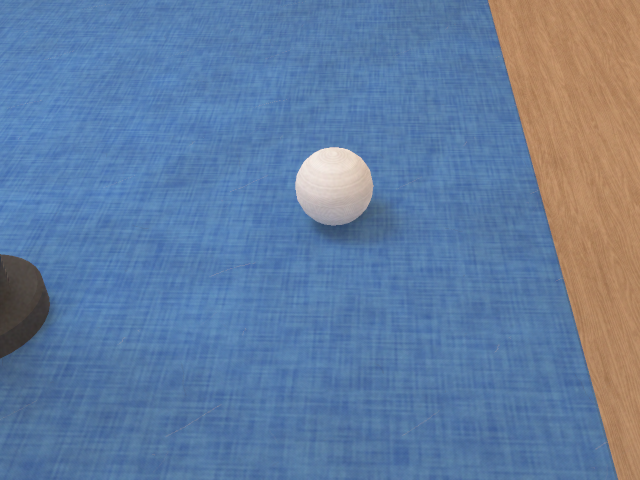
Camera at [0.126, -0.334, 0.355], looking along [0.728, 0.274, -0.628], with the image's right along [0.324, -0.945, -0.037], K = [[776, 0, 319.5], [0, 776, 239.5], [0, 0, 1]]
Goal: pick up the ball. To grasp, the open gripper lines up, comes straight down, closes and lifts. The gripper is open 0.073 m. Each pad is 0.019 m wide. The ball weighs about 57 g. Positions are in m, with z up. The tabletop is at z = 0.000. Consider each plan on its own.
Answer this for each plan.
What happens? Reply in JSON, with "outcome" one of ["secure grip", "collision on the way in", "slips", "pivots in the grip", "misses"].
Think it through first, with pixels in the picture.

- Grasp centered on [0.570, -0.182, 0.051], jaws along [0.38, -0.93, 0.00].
Open fingertips: [284, 160] and [385, 154]
Their height above the table: 0.051 m
Way in: clear.
The fingers overlap it by 0.006 m from their tips.
They meet a corner or a slope.
That's too steep for friction to hold.
Answer: {"outcome": "slips"}

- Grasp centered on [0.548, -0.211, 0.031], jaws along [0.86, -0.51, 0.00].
Open fingertips: [326, 225] and [403, 183]
Their height above the table: 0.031 m
Way in: clear.
The fingers overlap it by 0.009 m from their tips.
They meet a corner or a slope.
That's too steep for friction to hold.
Answer: {"outcome": "slips"}
